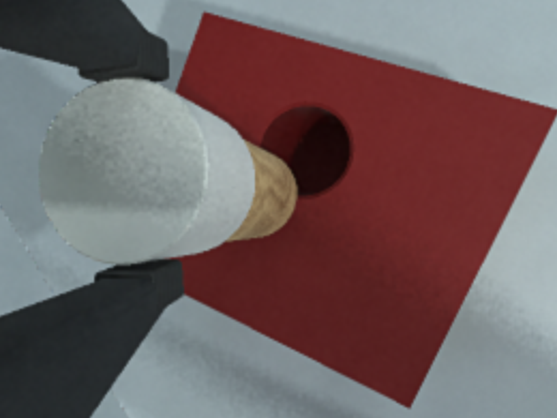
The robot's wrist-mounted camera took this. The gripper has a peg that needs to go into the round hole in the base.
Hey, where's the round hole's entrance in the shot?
[302, 150]
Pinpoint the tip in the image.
[253, 194]
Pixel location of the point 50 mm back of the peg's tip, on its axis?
[214, 187]
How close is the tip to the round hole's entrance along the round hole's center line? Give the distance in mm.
Hard to tell from nearly end-on: probably 0 to 21 mm. A side view would help.
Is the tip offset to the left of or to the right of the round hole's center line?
Left
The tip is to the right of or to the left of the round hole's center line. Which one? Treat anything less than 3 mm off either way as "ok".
Left
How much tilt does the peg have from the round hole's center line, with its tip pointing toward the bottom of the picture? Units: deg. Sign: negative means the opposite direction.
1
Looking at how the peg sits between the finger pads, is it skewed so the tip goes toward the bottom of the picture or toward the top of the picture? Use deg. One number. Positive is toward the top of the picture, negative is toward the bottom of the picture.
-5
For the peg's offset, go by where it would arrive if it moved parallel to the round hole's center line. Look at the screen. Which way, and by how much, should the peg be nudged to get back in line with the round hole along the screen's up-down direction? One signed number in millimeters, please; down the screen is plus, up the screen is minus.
-15 mm
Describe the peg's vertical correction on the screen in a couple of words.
Move it up
